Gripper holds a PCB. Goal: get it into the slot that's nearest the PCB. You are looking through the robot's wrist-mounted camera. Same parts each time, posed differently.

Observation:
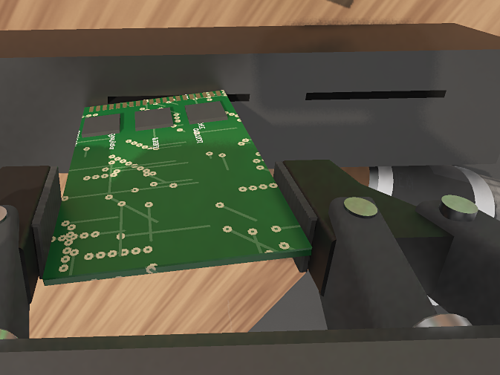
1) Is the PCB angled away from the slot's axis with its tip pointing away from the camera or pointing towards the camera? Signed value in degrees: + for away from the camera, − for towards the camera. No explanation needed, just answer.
0

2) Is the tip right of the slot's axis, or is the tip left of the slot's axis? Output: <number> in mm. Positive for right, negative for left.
-7.5

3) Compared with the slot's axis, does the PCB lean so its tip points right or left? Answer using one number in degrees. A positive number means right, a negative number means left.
0

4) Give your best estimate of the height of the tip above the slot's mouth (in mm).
0.3 mm

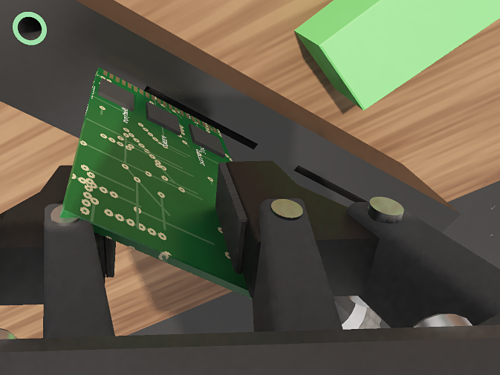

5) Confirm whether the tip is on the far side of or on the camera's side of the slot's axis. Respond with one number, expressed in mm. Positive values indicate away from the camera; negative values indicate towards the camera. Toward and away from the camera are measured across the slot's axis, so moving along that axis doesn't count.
-12.5

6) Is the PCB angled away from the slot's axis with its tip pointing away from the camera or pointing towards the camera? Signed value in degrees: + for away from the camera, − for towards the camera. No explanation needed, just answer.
0

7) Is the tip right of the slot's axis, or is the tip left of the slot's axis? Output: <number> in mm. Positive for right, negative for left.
-11.2

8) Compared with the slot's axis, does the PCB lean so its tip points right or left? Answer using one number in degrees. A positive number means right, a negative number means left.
1

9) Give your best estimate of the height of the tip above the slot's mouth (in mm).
5.5 mm
